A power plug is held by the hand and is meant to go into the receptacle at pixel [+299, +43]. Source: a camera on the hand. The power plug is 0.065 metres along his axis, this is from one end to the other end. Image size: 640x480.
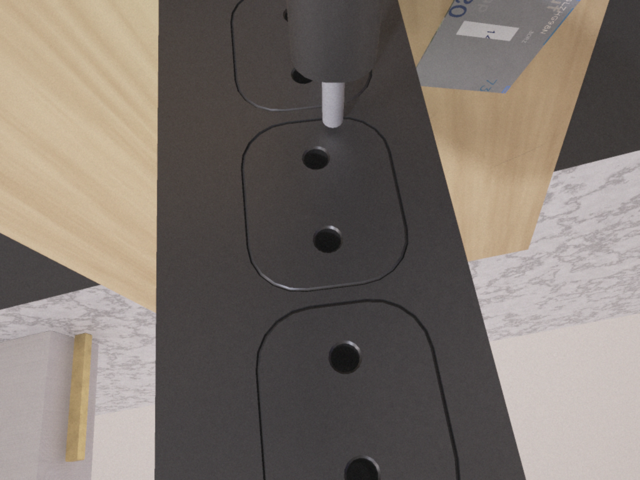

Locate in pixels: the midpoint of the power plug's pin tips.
(333, 86)

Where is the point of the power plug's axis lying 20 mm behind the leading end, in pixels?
(334, 11)

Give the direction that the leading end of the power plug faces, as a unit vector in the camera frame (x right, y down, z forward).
[0.01, 0.43, 0.90]

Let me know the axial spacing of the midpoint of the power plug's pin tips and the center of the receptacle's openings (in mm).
2 mm

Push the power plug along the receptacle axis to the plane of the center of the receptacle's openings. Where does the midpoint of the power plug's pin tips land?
(333, 91)

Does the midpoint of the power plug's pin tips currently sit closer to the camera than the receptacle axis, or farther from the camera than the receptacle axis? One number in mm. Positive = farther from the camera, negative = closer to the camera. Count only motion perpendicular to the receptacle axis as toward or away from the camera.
-15

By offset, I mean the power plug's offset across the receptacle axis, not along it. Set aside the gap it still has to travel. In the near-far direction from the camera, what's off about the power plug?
It's too near the camera.

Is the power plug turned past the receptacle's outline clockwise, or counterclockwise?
clockwise

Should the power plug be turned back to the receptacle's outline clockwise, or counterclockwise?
counterclockwise

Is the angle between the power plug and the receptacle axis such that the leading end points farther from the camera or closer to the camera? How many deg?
0°

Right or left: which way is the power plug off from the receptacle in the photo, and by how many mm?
Right, 7 mm
